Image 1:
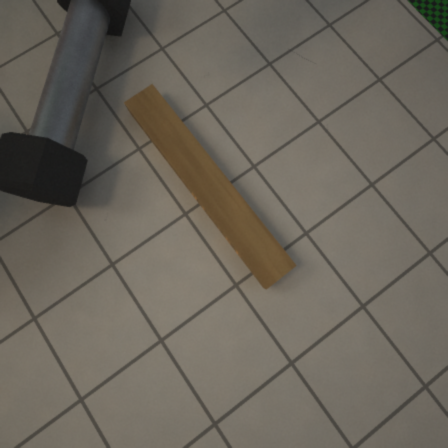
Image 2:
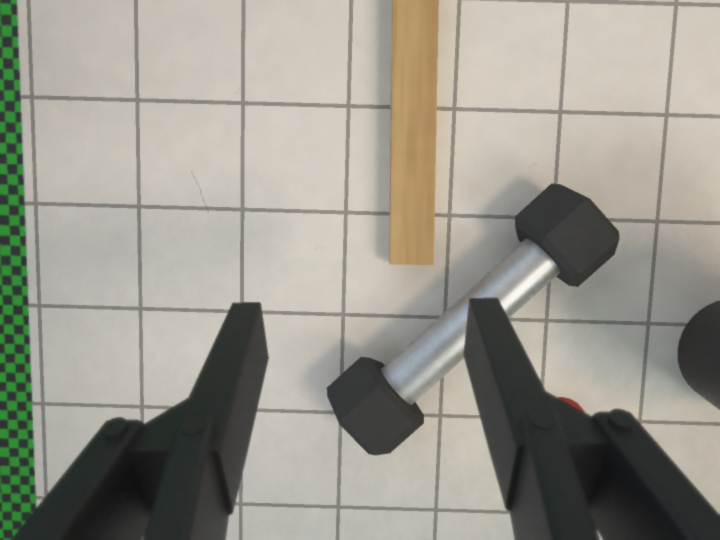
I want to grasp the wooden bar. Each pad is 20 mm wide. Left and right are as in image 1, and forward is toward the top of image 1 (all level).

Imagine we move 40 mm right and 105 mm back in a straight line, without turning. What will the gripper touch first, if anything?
Nothing
